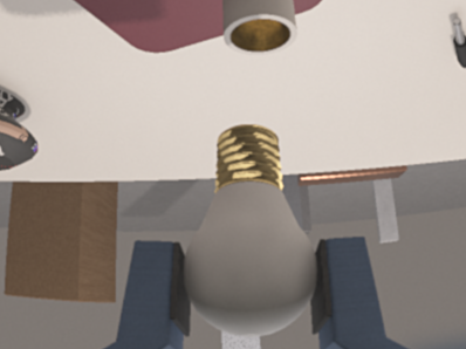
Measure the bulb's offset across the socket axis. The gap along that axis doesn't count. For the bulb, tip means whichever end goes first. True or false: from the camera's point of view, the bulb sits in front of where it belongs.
False
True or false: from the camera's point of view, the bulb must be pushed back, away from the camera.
False
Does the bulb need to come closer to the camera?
Yes.
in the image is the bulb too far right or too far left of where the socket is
too far left
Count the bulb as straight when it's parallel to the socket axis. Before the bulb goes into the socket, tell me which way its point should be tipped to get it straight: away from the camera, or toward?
Toward
